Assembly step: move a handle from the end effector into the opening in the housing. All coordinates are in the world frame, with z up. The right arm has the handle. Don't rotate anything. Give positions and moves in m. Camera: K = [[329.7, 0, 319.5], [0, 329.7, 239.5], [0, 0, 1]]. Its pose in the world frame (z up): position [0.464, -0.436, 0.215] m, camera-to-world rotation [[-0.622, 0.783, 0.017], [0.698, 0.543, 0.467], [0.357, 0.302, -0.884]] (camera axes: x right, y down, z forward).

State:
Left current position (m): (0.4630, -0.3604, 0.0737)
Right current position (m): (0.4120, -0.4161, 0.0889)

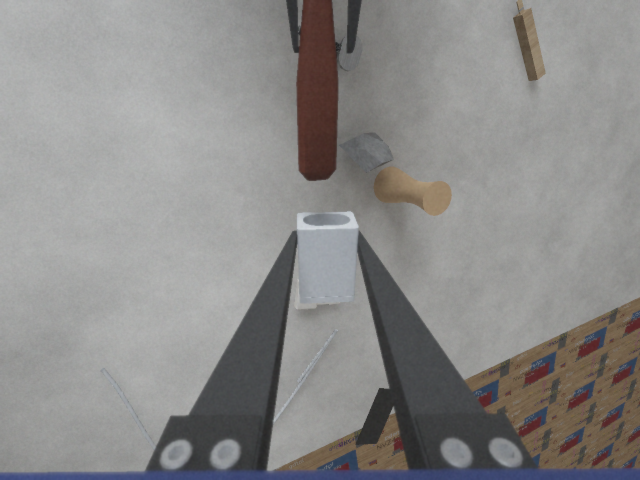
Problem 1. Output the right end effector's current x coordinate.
0.4120
